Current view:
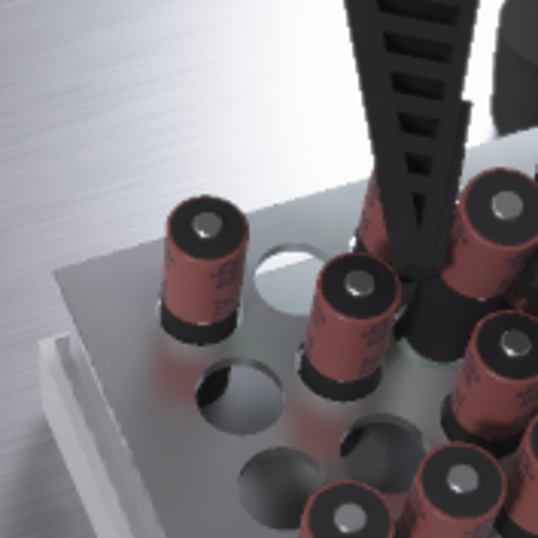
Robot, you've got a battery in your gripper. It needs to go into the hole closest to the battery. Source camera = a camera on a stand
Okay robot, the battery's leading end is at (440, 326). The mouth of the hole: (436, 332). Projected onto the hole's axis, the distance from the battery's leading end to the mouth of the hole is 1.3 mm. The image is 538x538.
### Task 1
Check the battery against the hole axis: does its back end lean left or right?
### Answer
Right
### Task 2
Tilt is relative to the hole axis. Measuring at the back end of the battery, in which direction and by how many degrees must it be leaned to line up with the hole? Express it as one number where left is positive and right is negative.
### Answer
+4°
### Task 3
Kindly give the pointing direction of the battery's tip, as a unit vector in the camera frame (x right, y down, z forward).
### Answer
[-0.10, 0.35, 0.93]
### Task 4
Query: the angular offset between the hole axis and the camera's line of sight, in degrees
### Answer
34°
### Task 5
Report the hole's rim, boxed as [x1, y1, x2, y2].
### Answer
[393, 295, 480, 369]
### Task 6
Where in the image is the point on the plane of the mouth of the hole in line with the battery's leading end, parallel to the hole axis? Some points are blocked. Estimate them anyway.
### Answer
(439, 330)
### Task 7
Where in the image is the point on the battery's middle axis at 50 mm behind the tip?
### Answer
(506, 207)
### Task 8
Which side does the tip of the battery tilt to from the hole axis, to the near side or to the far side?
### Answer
Far side
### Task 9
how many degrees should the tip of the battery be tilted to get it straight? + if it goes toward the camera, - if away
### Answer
+9°
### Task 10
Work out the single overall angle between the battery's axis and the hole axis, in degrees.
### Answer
10°
